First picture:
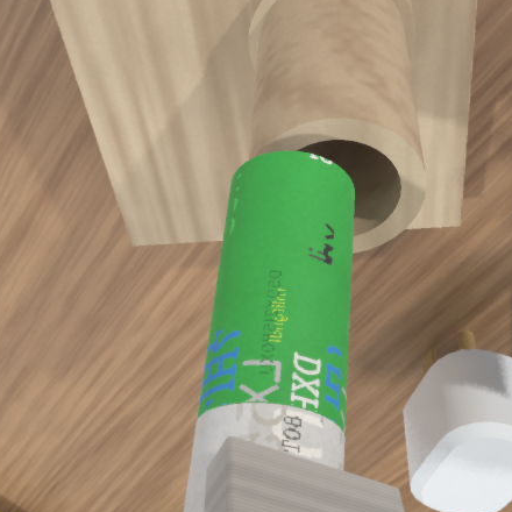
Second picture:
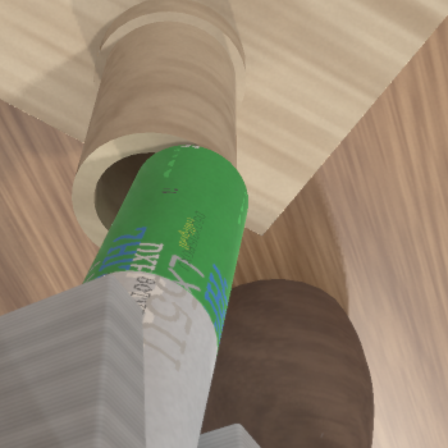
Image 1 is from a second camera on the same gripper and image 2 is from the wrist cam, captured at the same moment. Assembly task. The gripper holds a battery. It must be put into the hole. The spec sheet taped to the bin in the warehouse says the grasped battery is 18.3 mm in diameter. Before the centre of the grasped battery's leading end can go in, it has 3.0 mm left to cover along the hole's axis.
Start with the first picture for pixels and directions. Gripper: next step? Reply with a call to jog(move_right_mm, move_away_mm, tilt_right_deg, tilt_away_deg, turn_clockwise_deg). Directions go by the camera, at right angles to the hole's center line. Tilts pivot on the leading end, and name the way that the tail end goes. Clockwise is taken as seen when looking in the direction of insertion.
jog(6.4, 3.0, 3, -11, 0)
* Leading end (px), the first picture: (292, 190)
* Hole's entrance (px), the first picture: (335, 192)
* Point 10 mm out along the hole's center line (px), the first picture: (336, 237)
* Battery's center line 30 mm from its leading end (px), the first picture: (275, 374)
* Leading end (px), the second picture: (190, 197)
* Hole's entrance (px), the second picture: (153, 203)
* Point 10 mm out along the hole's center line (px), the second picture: (148, 241)
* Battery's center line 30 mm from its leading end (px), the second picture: (153, 301)
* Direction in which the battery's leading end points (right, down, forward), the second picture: [0.25, -0.35, 0.90]
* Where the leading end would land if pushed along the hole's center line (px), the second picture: (191, 186)
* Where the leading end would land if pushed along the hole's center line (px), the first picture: (292, 177)
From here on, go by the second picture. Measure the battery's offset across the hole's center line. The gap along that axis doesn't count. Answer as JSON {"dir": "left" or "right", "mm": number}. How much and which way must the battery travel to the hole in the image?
{"dir": "left", "mm": 5.8}
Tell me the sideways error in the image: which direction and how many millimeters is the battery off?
Right, 5.8 mm
